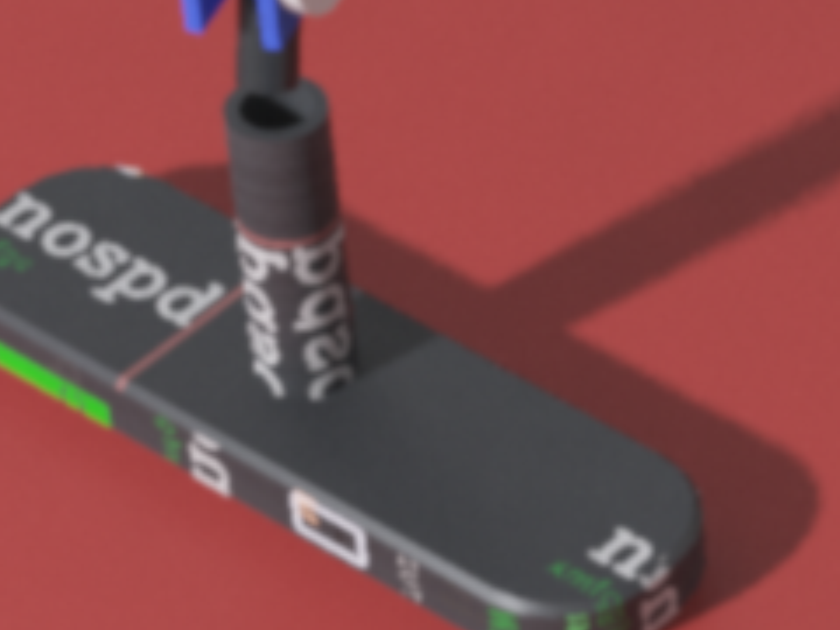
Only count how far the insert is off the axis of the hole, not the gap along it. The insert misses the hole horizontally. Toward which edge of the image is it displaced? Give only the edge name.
left
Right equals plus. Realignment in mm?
1 mm
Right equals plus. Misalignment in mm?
-1 mm
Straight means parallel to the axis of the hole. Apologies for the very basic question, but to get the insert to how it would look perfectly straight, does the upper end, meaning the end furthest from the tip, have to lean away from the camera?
No
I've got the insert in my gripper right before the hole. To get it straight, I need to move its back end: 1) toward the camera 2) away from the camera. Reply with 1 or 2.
1
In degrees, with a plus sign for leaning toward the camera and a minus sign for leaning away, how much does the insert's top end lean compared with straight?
-18°
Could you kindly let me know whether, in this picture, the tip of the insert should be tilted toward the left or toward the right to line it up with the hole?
The tip should be tilted toward the right.
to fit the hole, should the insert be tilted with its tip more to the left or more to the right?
right
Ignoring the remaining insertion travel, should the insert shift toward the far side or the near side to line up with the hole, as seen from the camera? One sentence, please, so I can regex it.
It should shift toward the far side.
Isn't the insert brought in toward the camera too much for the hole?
Yes
